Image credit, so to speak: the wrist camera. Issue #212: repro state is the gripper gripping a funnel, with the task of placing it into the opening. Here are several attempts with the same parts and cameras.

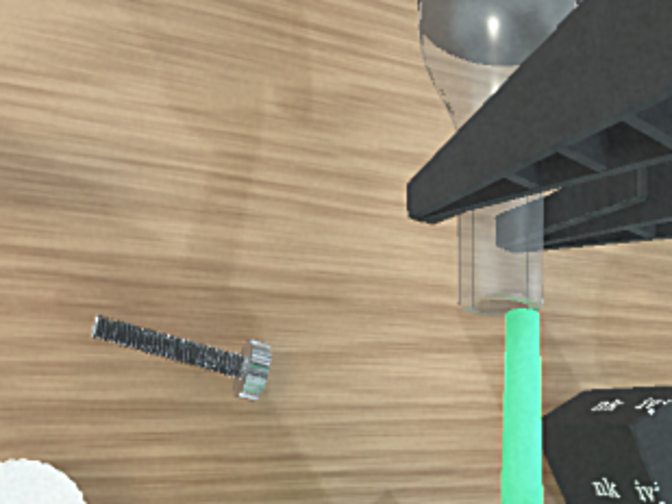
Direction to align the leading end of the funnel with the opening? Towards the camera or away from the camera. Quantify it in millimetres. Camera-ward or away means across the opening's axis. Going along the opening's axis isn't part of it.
3.1 mm towards
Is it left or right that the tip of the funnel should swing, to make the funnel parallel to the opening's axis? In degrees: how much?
1° left
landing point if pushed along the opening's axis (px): (522, 312)

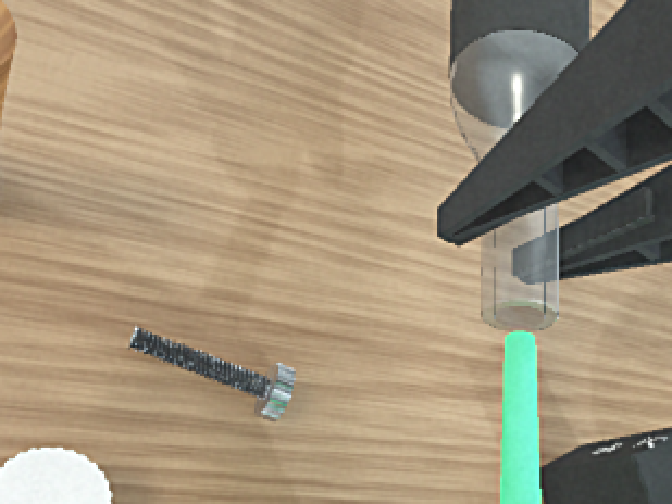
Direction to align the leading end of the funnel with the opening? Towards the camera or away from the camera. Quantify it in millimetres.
3.0 mm towards
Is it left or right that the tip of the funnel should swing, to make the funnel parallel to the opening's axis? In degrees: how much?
0°
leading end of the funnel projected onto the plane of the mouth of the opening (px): (520, 324)

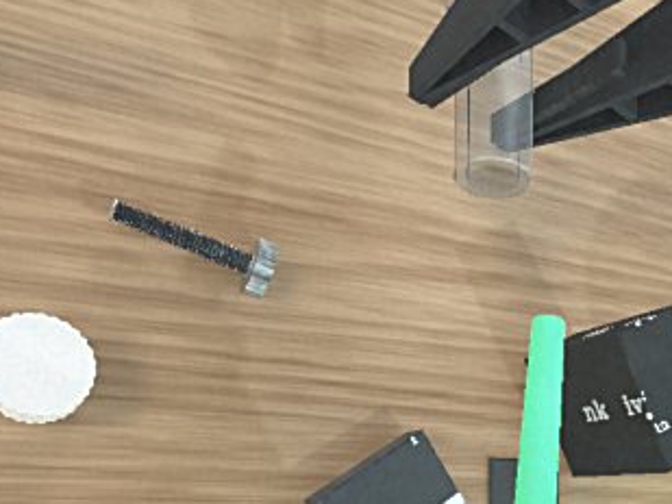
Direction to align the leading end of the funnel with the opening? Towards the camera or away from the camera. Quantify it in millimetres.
0.4 mm away
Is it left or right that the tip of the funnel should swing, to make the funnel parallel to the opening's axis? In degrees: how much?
4° left
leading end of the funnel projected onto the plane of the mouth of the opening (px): (548, 180)

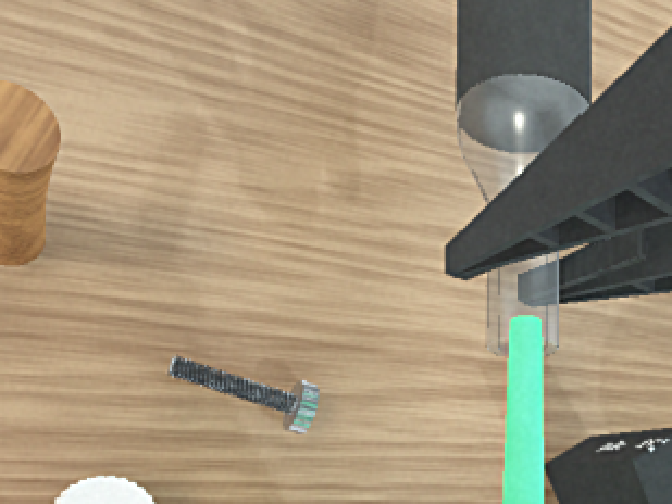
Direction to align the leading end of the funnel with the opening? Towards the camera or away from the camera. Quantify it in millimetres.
16.4 mm away
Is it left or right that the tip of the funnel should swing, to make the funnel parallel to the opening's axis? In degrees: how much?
0°
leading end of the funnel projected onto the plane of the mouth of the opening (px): (525, 320)

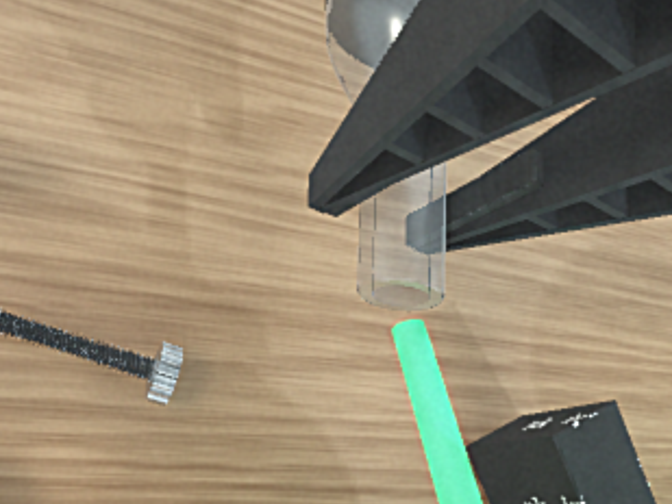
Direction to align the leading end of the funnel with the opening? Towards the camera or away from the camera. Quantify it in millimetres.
5.0 mm towards
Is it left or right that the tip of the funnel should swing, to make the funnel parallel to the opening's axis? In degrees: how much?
17° right
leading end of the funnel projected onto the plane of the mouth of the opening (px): (408, 307)

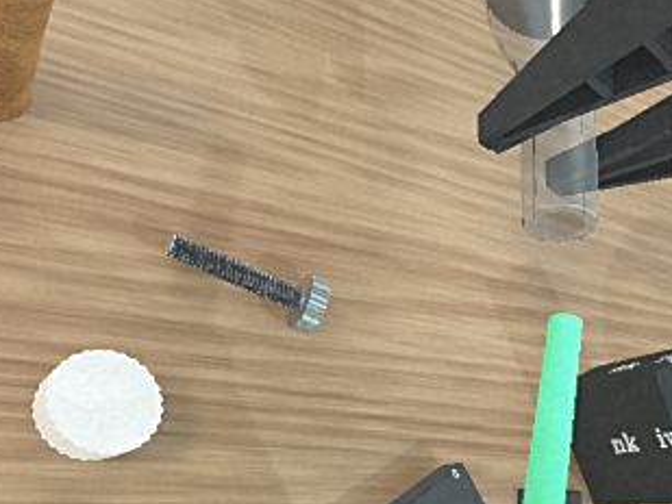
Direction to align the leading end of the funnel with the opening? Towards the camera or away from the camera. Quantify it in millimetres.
6.5 mm away
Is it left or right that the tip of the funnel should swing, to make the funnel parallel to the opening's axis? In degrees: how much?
8° left
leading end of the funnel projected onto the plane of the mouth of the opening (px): (563, 206)

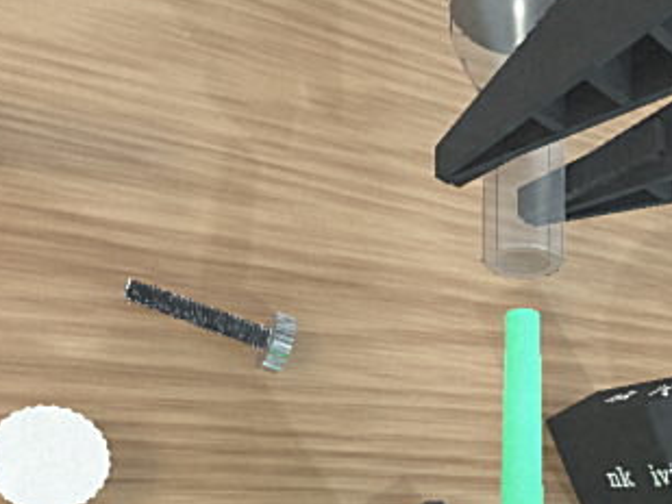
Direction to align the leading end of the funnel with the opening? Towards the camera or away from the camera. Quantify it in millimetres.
0.0 mm
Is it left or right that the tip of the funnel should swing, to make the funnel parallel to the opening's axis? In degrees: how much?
0°
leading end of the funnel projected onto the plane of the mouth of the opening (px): (522, 263)

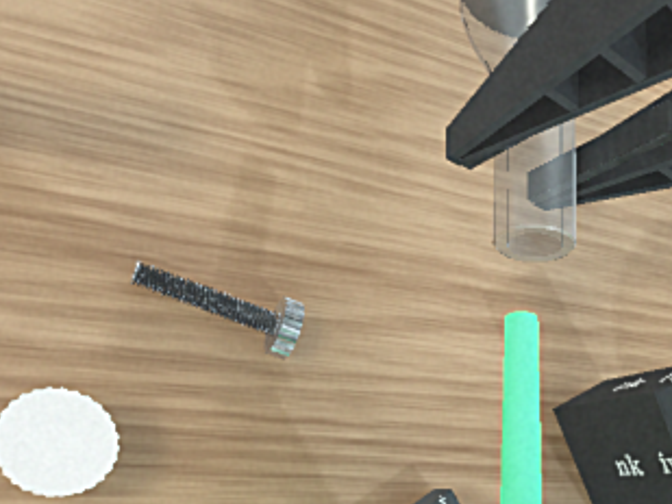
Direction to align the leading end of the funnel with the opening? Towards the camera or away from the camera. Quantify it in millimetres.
3.0 mm towards
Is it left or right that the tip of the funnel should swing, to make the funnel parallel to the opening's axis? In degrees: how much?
0°
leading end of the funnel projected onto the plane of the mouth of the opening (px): (521, 253)
